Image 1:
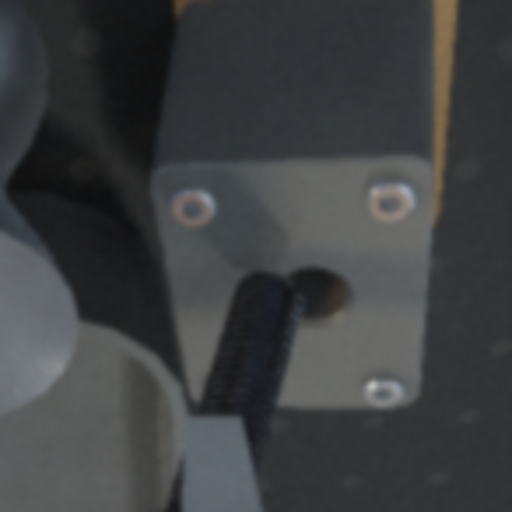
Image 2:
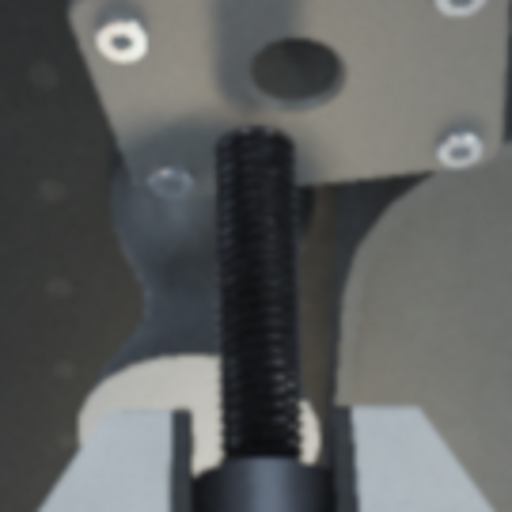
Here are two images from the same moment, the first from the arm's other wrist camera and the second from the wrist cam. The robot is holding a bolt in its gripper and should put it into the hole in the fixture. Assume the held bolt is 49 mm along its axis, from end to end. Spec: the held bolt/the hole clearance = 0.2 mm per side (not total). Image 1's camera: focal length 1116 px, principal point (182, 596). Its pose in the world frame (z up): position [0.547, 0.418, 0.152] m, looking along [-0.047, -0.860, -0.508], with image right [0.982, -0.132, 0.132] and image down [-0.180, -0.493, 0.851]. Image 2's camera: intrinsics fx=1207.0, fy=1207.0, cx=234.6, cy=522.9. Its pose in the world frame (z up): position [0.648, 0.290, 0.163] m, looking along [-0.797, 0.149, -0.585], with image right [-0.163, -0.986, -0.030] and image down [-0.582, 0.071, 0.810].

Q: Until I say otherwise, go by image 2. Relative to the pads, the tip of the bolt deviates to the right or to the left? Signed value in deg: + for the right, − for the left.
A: 0
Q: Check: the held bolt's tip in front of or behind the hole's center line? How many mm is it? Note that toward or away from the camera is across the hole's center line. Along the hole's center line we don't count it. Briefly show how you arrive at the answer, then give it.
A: Image 2: tip at (255, 146), hole at (295, 76)
Image 1: tip at (269, 296), hole at (312, 299)
Let g be the gap along the axis, d the offset away from image 2's camera, and s the offset to the right in image 2
s ≈ -4.9 mm
In image 2 it looks 7.5 mm out along the axis: 0.74 g + 0.67 d + 0.02 s = 7.5
In image 1 it looks -5.8 mm across the axis (right is positive): -1.0 d - 0.03 s = -5.8
Solving: g = 4.9 mm, d = 5.9 mm
So: 5.9 mm behind
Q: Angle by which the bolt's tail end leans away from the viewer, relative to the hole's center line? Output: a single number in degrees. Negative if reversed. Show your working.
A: Tip at (255, 146)
30 mm back along its center line: (260, 383)
If it were straight, that would be at (259, 366)
The difference has a component of 19.2 px away from the viewer
At about 4.39 px/mm, that's 19.2 / 4.39 = 4.4 mm
Its tail end leans asin(4.4 / 30) = 8° that way, so its tip points toward the viewer
So: 8
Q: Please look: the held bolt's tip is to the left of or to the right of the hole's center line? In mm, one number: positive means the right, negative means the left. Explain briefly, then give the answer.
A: Tip at (255, 146), hole at (295, 76)
Gap along the axis ≈ 4.9 mm
Pushed straight in, it lands at (254, 113)
Its miss has a component of 41.7 px to the left
Scale that way ≈ 8.43 px/mm
Offset = 41.7 / 8.43 = 4.9 mm
So: -4.9
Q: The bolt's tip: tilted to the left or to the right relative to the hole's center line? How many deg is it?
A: 0°
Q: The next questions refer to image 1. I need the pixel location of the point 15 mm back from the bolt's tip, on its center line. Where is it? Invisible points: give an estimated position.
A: (245, 380)
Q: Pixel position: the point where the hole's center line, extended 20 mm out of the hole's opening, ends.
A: (304, 410)
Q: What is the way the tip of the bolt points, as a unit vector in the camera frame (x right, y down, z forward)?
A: [0.25, -0.85, 0.47]
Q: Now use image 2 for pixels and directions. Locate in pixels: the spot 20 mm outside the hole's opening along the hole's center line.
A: (300, 219)
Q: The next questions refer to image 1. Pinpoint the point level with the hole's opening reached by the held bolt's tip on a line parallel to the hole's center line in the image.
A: (272, 270)
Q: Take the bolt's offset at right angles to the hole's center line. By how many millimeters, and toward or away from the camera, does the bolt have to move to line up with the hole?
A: 5.0 mm away from the camera.
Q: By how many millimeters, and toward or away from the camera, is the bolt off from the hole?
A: 5.0 mm toward the camera.
